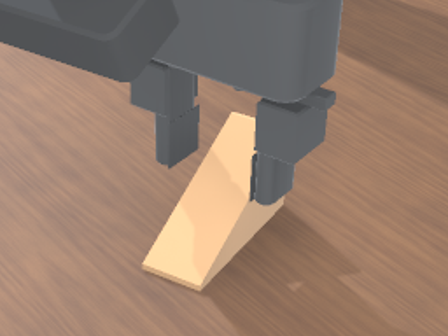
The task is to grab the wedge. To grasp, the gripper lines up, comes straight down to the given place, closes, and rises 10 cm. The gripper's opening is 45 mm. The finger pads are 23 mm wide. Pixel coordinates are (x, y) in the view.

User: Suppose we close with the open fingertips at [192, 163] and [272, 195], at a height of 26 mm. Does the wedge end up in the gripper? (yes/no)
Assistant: yes
